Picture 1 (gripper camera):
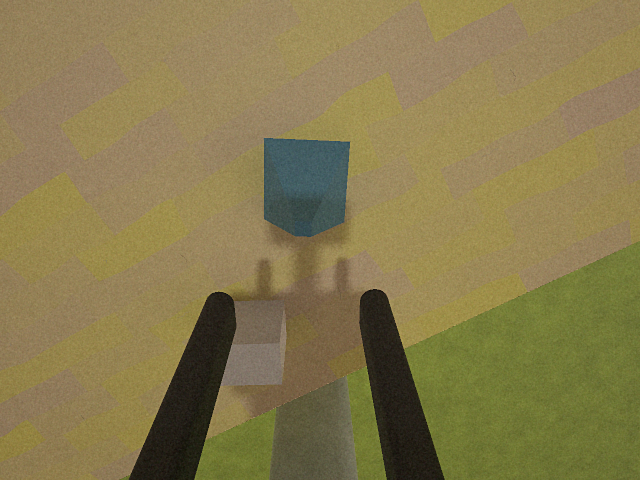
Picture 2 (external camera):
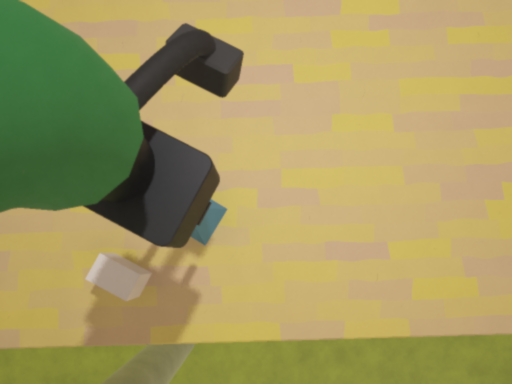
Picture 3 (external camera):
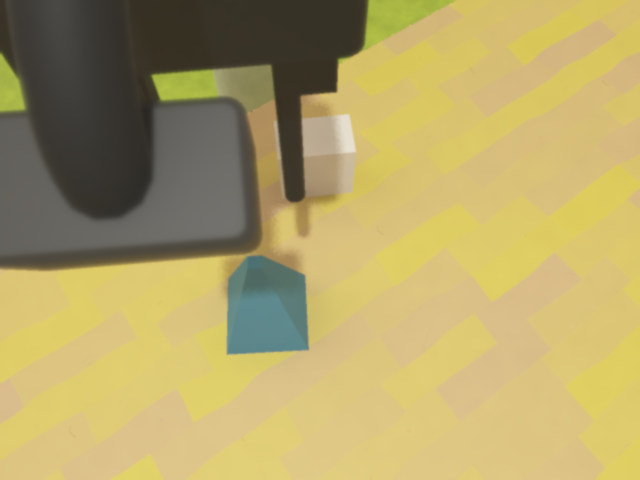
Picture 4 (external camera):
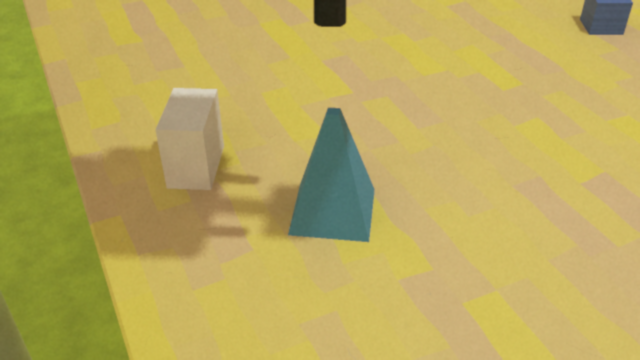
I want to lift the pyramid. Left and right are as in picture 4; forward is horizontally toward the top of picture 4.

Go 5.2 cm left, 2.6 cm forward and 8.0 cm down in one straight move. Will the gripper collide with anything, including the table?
No
